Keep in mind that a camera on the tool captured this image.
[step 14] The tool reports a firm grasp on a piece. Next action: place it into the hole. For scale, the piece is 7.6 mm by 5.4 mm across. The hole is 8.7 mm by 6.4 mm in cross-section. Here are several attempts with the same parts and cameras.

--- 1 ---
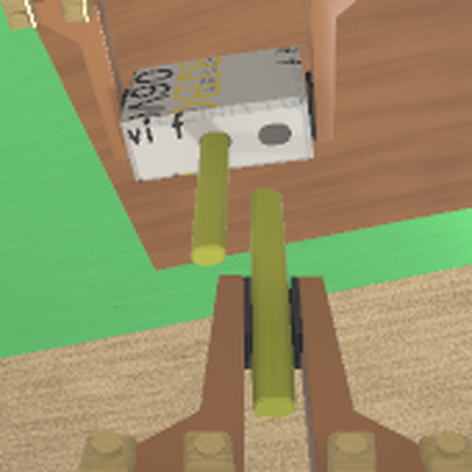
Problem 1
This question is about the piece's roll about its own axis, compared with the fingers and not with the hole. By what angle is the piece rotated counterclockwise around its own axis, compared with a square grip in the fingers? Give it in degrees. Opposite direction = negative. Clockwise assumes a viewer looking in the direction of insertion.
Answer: 0
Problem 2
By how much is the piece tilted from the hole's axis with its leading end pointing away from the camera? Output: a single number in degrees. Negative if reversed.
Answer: 0
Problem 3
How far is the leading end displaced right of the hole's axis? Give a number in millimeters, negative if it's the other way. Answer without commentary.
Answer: -3.0
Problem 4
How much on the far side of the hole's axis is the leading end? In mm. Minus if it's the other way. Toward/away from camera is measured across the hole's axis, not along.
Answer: +2.8
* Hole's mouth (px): (274, 134)
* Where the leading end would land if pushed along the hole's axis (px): (263, 144)

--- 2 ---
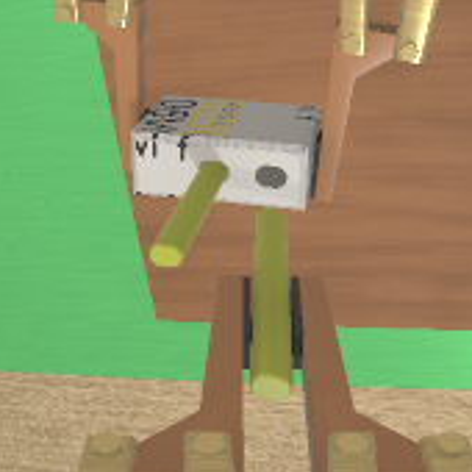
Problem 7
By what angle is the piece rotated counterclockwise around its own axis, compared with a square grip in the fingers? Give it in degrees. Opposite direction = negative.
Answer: -19
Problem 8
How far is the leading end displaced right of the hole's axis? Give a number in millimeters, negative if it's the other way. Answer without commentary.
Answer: +3.8
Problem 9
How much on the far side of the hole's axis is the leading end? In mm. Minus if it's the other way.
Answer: -1.3
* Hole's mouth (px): (271, 177)
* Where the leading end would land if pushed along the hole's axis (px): (285, 178)

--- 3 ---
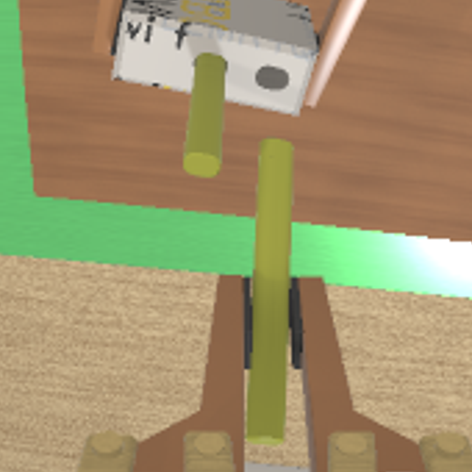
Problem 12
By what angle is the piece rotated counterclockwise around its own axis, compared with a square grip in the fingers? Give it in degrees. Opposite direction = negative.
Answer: -16
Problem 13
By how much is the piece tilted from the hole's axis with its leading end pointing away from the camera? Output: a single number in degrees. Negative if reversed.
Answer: -28
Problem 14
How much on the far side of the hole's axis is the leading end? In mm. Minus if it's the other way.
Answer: +2.5
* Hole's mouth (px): (272, 78)
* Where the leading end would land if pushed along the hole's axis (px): (272, 87)
